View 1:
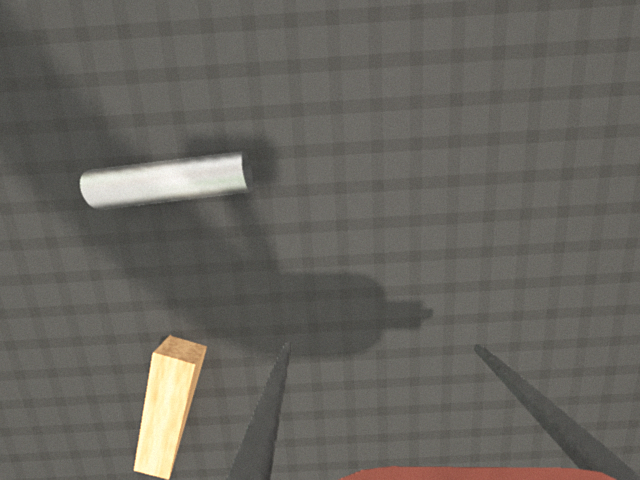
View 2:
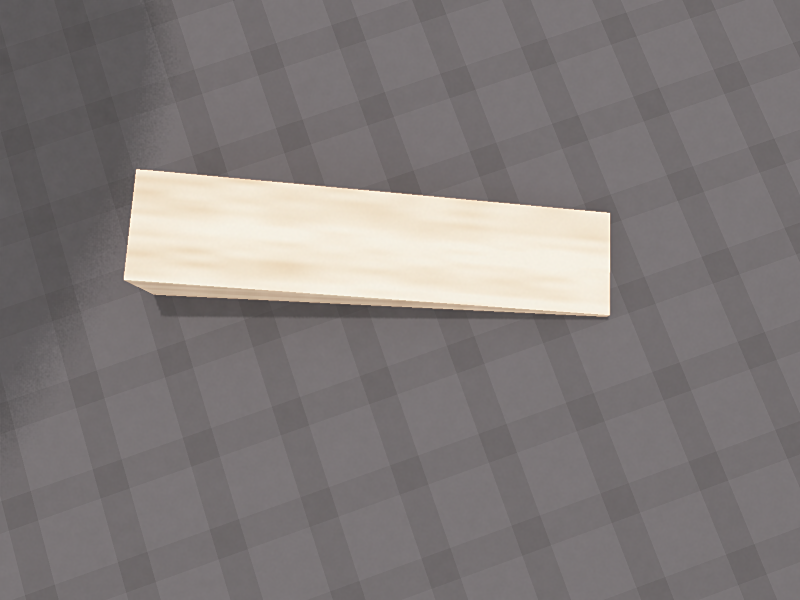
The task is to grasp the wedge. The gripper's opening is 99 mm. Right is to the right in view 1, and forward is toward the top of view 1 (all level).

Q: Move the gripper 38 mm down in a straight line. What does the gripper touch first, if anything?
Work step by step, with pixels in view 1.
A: Path of the gripper's tip: (383, 346) to (370, 314)
Height above the table: 44 mm to 6 mm
Nothing is in the way.
Answer: Nothing
